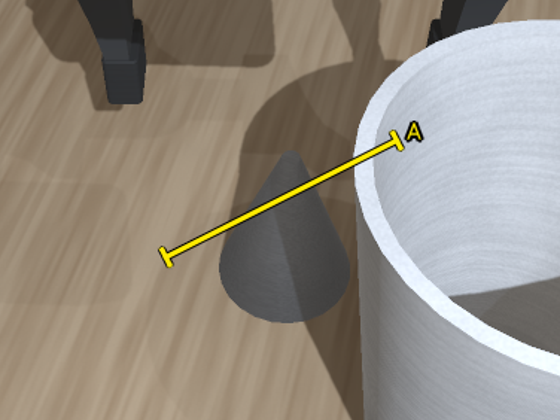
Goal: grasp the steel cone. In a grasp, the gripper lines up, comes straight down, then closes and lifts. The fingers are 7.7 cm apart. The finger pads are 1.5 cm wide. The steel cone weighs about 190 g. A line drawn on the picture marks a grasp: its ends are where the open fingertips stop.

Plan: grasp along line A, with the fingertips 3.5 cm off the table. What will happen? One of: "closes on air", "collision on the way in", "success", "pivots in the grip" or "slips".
success
